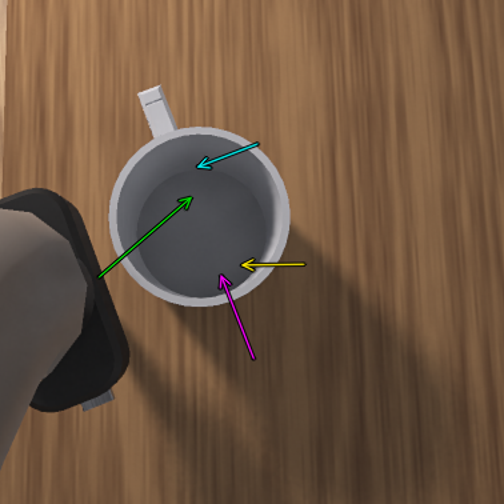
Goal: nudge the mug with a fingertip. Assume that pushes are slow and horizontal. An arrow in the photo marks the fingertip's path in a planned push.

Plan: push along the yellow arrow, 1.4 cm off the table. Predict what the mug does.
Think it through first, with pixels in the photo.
The push goes from (304, 264) to (242, 265).
In the photo, it goes mostly left.
The center of mass is at (196, 216). Projected to the push's height, it's at (197, 221).
The push's line passes below the center of mass.
Pushing left, below the center of mass, turns it clockwise.
Answer: It slides, and turns clockwise by about 15° (seen from above).
